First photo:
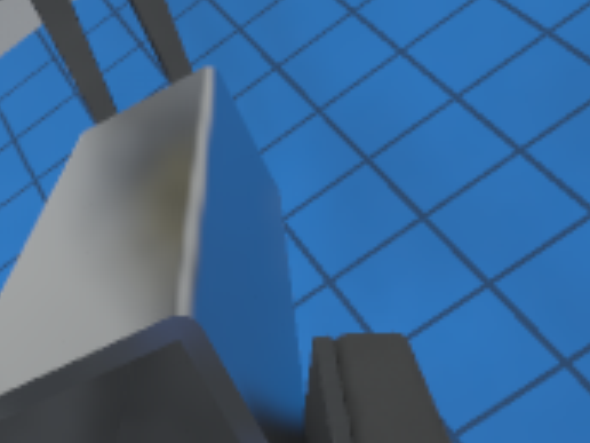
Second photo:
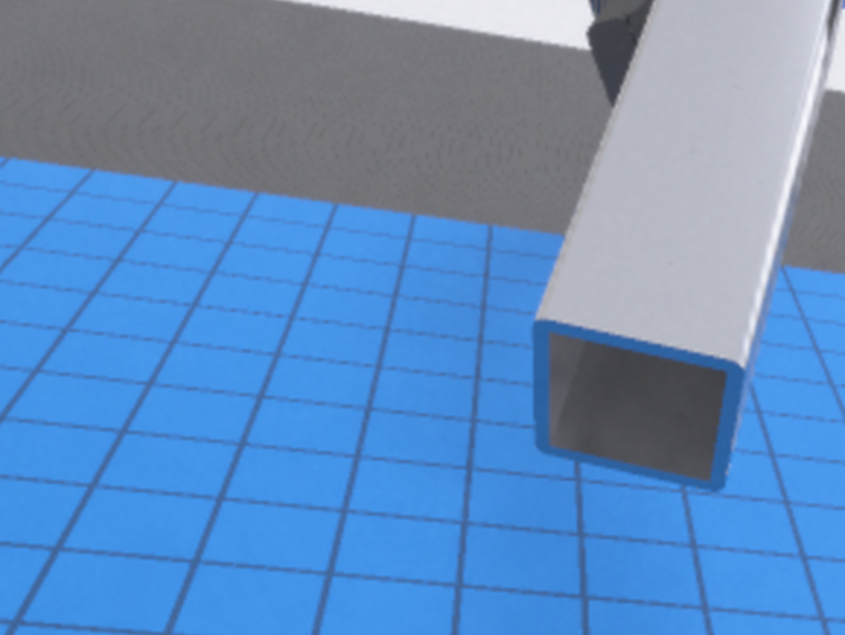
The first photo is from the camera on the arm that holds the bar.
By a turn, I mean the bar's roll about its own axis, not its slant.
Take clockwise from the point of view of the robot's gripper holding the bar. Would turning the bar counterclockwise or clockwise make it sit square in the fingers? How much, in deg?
27.4° clockwise

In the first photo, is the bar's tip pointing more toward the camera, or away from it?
Away

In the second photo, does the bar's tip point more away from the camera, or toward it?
Toward

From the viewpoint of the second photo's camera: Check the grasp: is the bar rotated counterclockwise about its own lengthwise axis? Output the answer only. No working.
No
